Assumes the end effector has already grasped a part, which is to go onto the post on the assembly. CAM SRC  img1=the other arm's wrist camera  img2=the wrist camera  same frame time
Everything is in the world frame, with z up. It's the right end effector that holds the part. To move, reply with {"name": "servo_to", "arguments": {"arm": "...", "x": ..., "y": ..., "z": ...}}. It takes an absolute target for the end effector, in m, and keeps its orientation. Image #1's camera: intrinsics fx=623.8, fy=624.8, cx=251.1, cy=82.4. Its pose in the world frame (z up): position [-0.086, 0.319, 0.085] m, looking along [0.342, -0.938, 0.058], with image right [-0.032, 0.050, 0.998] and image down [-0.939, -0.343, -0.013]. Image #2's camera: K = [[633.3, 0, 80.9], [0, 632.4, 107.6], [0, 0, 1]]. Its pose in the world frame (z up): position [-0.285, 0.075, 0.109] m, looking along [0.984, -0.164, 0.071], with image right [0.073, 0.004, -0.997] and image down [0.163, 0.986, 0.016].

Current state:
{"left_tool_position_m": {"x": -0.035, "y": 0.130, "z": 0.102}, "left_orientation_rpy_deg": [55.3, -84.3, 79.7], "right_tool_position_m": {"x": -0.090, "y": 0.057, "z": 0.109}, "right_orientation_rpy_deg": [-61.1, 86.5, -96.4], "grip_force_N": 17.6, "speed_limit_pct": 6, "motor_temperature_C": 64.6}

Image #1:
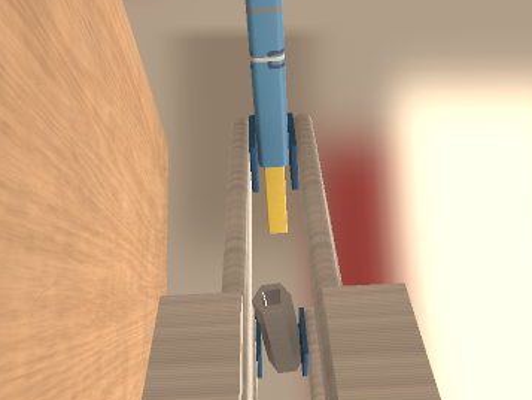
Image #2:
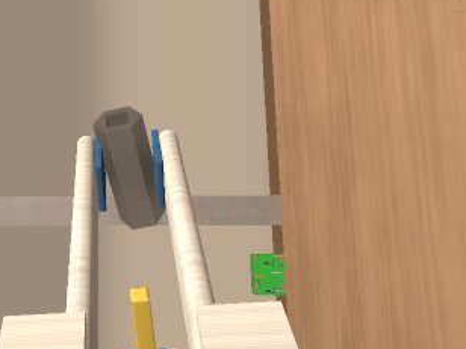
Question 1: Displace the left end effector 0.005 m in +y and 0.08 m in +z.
{"name": "servo_to", "arguments": {"arm": "left", "x": -0.035, "y": 0.135, "z": 0.182}}

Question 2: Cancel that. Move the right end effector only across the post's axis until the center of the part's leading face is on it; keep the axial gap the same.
{"name": "servo_to", "arguments": {"arm": "right", "x": -0.088, "y": 0.056, "z": 0.113}}
